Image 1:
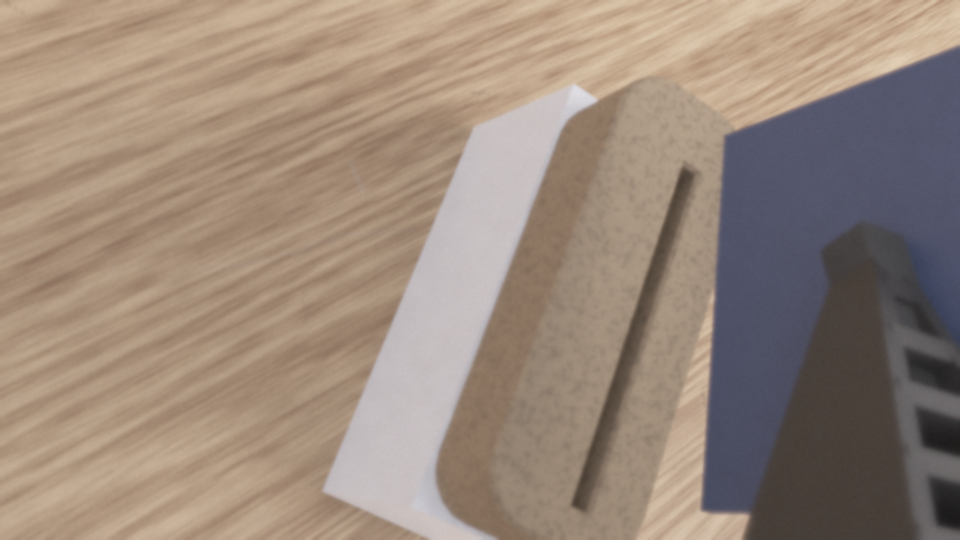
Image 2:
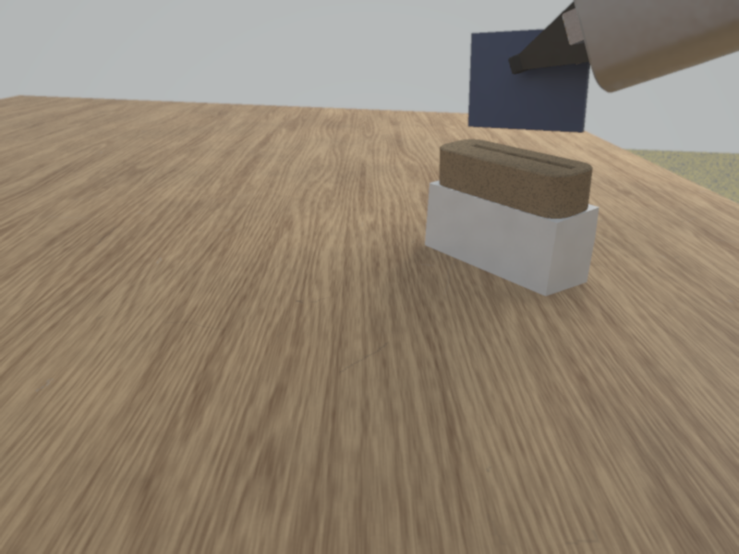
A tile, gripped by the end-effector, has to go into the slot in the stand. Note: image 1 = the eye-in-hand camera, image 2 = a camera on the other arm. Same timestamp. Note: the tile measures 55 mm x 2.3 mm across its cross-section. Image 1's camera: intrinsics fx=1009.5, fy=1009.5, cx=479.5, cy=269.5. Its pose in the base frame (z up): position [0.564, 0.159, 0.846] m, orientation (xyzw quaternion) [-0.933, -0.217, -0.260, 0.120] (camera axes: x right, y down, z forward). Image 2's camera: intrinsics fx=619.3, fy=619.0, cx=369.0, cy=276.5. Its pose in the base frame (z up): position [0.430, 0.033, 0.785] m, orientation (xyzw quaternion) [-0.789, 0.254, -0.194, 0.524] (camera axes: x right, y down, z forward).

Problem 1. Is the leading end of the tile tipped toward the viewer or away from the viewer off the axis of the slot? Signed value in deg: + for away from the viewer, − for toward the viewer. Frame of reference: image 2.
-7
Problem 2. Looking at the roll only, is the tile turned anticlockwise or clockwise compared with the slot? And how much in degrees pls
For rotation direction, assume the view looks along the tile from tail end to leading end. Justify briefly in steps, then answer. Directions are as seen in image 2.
Across its leading end, its midline runs from (469, 126) to (582, 132)
Matched to the slot, that would run from (476, 125) to (575, 133)
So it's rolled about 12° anticlockwise
Answer: 12° anticlockwise
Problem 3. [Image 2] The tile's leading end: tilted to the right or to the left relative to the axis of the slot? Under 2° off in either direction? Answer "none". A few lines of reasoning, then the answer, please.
Leading end at (522, 129)
30 mm back along its center line: (527, 57)
If it were straight, that would be at (527, 58)
The difference has a component of 0.2 px to the left
At about 2.43 px/mm, that's 0.2 / 2.43 = 0.1 mm
Its tail end leans asin(0.1 / 30) = 0° that way
Answer: none
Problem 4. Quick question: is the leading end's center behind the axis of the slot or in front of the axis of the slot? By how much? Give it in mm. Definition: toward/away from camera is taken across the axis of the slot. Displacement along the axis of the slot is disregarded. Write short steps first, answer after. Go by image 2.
Image 2: leading end at (522, 129), slot at (519, 155)
Image 1: leading end at (717, 314), slot at (639, 328)
Let g be the gap along the axis, d the offset away from image 2's camera, and s the offset to the right in image 2
s ≈ 0.5 mm
In image 2 it looks 11.3 mm out along the axis: 0.97 g + 0.25 d = 11.3
In image 1 it looks 11.1 mm out along the axis: 0.6 g + 0.8 d + 0.08 s = 11.1
Solving: g = 10.0 mm, d = 6.3 mm
Answer: 6.3 mm behind
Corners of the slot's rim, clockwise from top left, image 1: (684, 164), (697, 173), (588, 514), (572, 506)
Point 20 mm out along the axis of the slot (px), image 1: (731, 312)
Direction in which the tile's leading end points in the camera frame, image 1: [-0.56, 0.18, 0.81]
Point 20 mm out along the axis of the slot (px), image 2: (522, 109)
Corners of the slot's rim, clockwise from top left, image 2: (471, 145), (475, 144), (574, 167), (570, 168)
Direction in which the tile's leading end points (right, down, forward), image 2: [0.01, 0.95, 0.31]
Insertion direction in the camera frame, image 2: [0.04, 0.90, 0.43]
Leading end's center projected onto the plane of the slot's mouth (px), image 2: (520, 152)
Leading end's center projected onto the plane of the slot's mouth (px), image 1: (673, 322)
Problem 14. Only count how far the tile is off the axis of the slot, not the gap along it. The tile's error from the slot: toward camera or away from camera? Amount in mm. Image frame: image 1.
Away from camera, 6.4 mm.
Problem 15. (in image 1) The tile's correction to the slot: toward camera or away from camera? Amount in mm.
Toward camera, 6.4 mm.
